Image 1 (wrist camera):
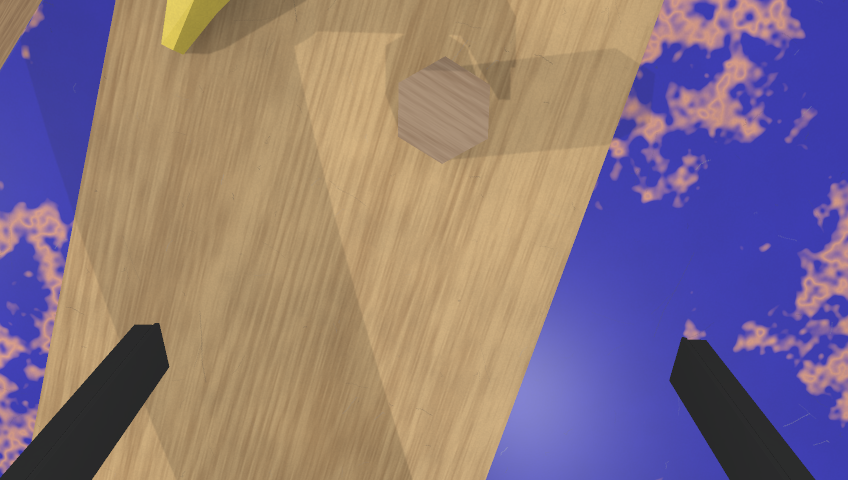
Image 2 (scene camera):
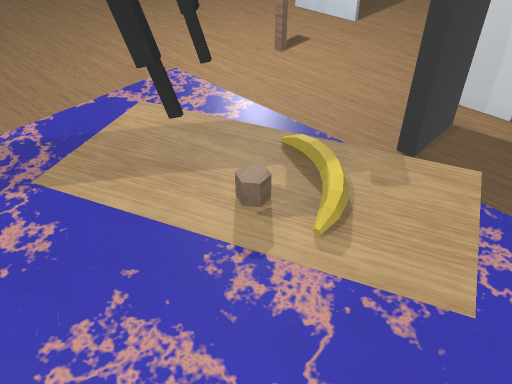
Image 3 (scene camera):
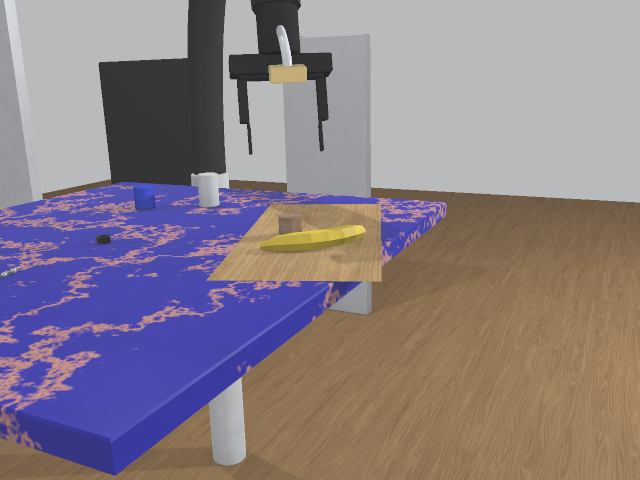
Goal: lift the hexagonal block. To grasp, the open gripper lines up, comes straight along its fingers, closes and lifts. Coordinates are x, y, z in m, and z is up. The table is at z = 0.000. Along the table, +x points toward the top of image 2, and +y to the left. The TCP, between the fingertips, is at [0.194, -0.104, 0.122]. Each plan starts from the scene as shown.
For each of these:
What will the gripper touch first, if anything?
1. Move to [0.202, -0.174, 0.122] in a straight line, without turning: Nothing
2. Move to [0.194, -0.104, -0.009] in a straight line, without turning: The table
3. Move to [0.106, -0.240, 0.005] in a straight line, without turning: The banana
